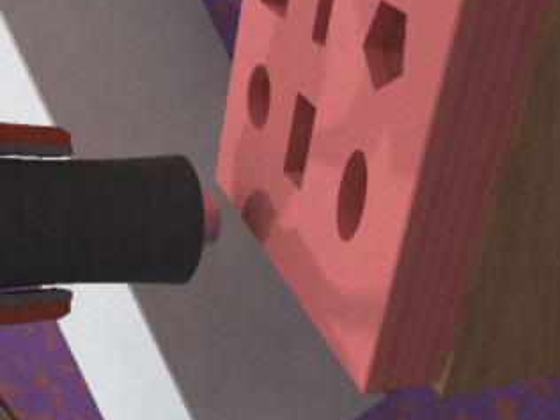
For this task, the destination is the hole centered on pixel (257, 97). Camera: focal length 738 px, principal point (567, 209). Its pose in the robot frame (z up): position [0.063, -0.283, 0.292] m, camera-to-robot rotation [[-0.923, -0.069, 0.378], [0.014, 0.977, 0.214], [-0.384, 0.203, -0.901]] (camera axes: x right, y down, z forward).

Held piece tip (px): (209, 219)
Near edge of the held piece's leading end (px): (220, 221)
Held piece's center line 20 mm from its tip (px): (104, 221)
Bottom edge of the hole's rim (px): (256, 130)
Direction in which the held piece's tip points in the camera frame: [0.67, -0.01, 0.75]
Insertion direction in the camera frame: [0.74, 0.00, 0.67]
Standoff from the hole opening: 7.0 mm
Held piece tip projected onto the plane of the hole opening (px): (243, 218)
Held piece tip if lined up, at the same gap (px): (222, 94)
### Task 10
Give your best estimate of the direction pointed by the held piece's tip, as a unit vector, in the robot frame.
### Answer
[-0.33, 0.16, -0.93]
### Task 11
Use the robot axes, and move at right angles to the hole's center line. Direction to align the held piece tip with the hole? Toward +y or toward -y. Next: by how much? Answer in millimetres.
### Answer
-y, 26.6 mm
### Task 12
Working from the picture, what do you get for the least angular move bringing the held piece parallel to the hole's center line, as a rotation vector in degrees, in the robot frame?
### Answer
[0, 6, 1]
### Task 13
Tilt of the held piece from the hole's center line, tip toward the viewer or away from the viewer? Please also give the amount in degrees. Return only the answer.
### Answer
Away, 6 degrees
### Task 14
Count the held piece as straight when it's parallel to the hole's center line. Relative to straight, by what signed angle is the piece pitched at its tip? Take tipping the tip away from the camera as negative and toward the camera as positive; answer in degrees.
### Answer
-6°
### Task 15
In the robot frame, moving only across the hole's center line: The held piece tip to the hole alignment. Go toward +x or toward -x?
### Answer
-x
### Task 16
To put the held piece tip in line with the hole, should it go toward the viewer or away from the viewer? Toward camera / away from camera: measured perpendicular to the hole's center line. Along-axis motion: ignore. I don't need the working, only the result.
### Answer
Toward
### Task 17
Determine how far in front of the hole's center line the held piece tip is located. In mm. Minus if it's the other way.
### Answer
-7.4
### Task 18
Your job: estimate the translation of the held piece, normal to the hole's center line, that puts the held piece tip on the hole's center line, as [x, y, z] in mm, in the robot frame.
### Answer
[-6.4, -26.6, -1.5]
